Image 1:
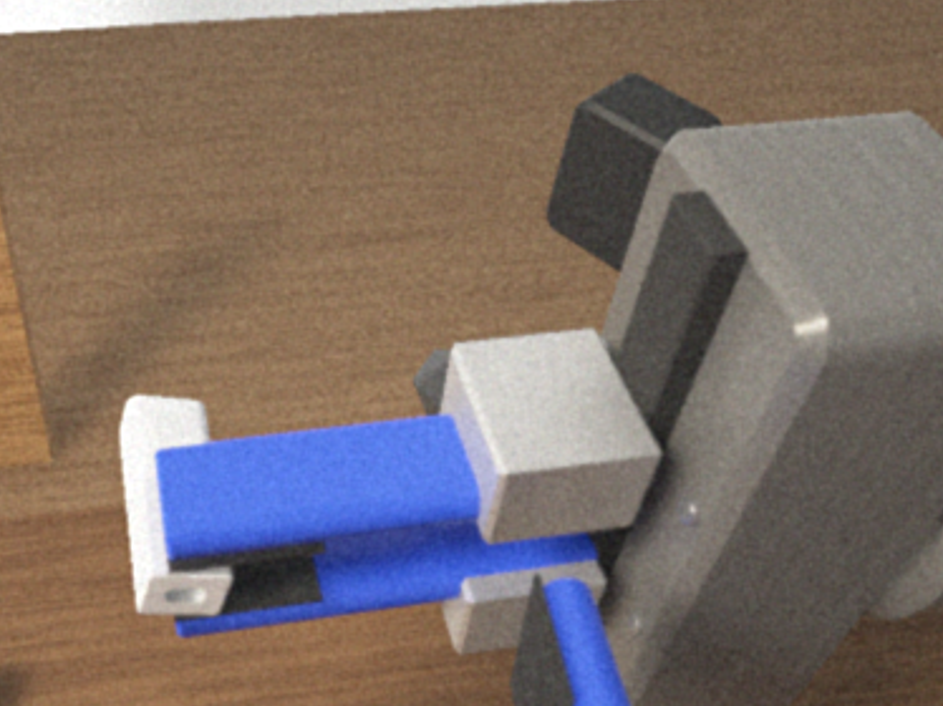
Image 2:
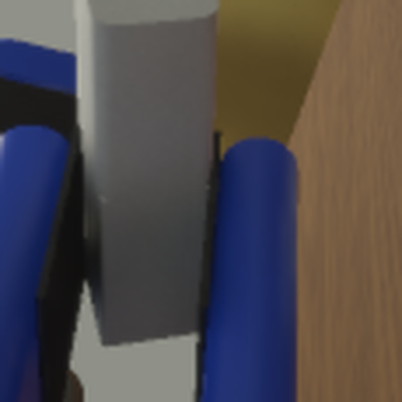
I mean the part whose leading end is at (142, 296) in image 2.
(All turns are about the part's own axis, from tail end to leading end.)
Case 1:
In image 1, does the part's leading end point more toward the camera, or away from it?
Toward
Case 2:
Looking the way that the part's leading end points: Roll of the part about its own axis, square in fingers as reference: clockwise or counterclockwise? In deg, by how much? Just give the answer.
Counterclockwise, 16°
